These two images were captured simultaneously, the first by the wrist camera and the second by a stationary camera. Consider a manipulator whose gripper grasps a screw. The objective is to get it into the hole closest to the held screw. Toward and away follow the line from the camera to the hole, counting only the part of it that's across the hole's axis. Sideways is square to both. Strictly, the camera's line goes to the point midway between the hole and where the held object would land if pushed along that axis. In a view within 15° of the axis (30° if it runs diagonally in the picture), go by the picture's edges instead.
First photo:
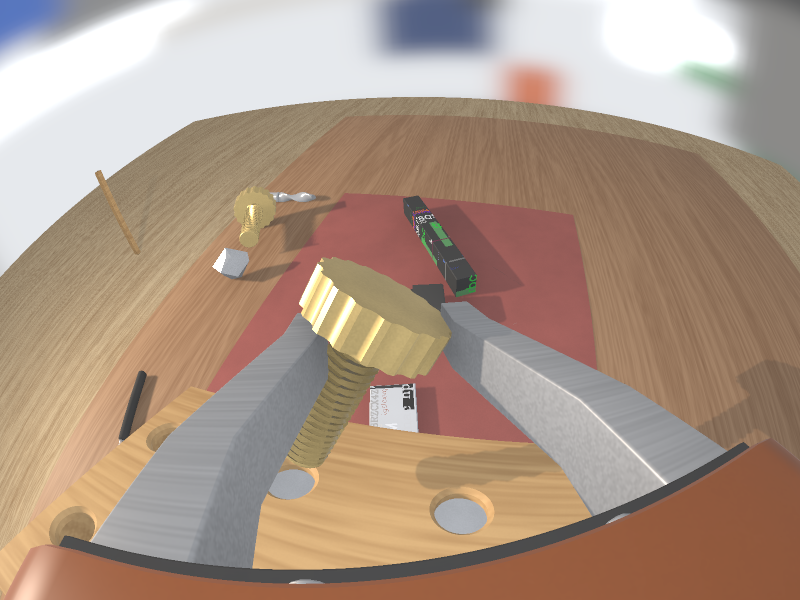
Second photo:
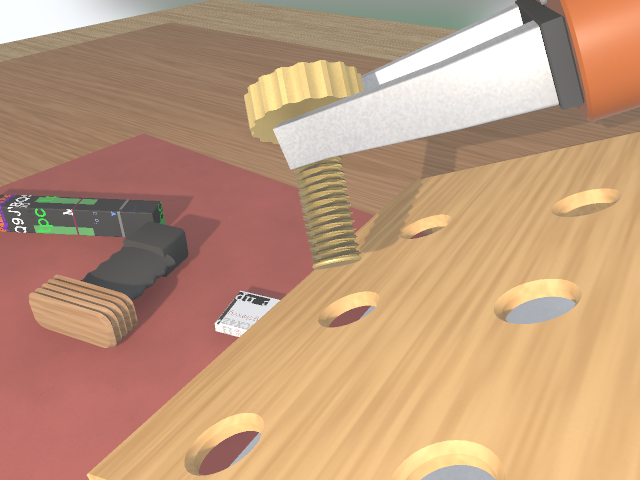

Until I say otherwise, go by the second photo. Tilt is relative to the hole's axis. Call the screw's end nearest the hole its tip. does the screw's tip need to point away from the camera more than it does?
yes
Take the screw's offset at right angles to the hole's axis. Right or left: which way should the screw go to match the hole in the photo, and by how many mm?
Left, 2.7 mm
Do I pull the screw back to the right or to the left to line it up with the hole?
left
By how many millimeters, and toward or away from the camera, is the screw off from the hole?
7.1 mm away from the camera.
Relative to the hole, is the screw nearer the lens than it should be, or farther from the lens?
Farther
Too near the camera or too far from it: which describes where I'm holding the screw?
Too far from it.
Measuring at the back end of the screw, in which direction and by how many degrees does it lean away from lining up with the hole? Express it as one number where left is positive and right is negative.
-12.0°
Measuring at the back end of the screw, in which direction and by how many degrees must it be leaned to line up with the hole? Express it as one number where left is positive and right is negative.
+12.0°
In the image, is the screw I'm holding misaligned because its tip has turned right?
No
